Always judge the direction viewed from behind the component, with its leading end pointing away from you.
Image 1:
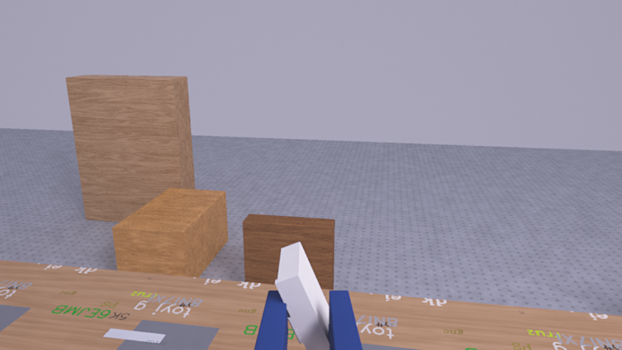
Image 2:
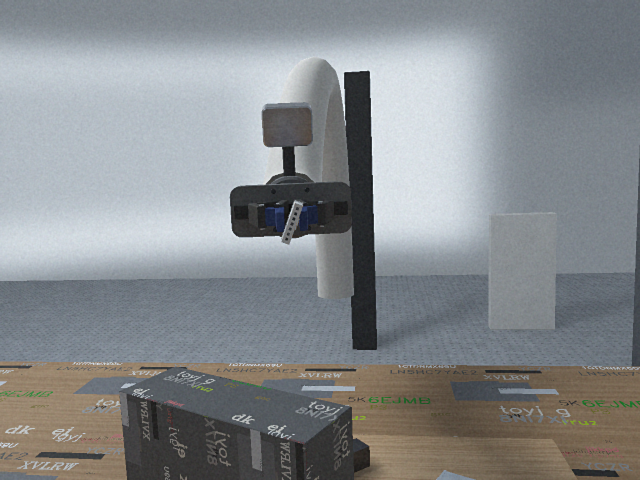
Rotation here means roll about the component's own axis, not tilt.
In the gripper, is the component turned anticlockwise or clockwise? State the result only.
anticlockwise
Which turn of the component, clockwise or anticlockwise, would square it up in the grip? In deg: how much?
22° clockwise
